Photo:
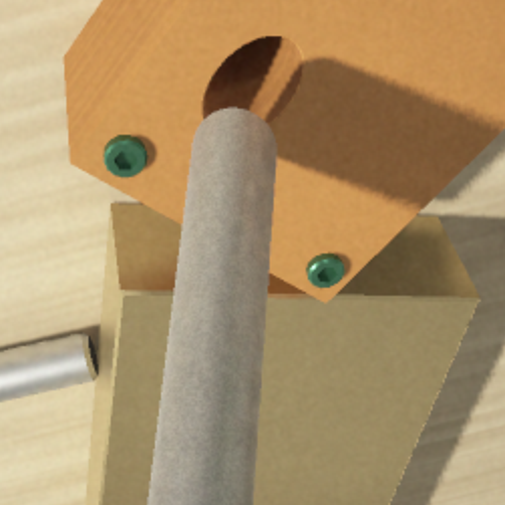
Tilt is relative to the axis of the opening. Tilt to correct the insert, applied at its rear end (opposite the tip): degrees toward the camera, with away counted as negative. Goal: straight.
13°
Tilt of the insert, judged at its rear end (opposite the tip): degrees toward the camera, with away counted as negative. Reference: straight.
-13°
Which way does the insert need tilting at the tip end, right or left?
Left
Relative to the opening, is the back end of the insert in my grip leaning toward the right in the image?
No
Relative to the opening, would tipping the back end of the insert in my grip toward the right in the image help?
Yes
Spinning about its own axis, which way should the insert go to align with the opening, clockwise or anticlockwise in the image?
It should go clockwise.
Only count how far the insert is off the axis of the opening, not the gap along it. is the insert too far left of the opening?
yes
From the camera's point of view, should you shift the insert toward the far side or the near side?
The near side
